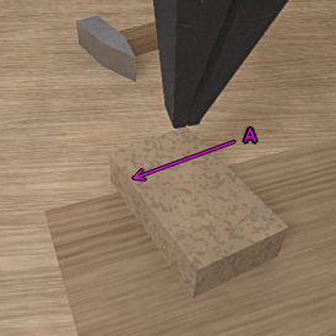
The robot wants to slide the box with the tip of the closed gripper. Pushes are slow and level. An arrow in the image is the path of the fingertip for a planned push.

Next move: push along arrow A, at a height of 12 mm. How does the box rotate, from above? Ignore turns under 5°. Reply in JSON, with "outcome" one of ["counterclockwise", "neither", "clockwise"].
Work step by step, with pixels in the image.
The push goes from (234, 141) to (134, 178).
In the image, it goes mostly left.
The center of mass is at (189, 201).
The push's line passes above the center of mass.
Pushing left, above the center of mass, turns it counterclockwise.
Answer: {"outcome": "counterclockwise"}
